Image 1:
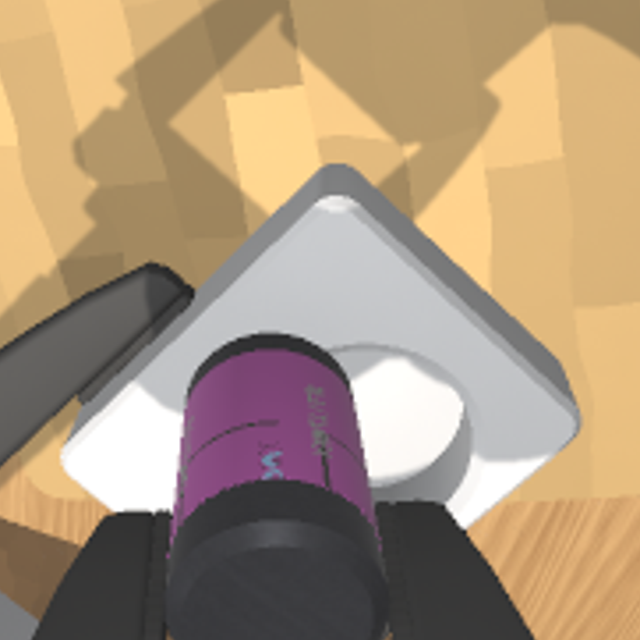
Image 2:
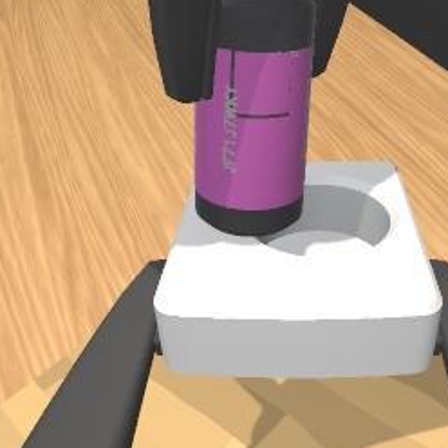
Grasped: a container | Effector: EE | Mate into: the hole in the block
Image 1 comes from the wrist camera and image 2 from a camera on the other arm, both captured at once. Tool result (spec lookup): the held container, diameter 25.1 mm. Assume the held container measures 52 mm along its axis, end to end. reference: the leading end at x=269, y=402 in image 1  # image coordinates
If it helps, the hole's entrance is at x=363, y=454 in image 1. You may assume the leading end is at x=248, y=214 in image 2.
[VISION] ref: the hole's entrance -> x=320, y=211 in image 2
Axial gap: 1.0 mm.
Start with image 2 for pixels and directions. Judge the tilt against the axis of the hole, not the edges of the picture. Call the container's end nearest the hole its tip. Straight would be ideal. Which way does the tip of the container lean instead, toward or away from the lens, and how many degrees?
Toward the lens, 3°
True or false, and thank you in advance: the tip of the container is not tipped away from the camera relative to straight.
True
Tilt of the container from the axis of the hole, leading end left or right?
left
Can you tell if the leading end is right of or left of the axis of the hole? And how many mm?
left, 17 mm
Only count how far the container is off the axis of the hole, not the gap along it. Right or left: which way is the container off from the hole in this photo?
It's off to the left.
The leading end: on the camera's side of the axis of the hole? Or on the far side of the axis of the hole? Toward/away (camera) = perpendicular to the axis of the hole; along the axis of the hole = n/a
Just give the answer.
camera's side
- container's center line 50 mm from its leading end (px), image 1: x=277, y=611
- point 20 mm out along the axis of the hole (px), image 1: x=365, y=527
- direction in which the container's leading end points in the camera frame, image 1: [-0.02, -0.22, 0.97]
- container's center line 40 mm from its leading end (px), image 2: x=254, y=46
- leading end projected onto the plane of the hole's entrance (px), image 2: x=248, y=217
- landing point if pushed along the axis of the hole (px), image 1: x=270, y=399
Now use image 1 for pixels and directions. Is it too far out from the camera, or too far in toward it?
Too far in toward the camera, 9 mm.
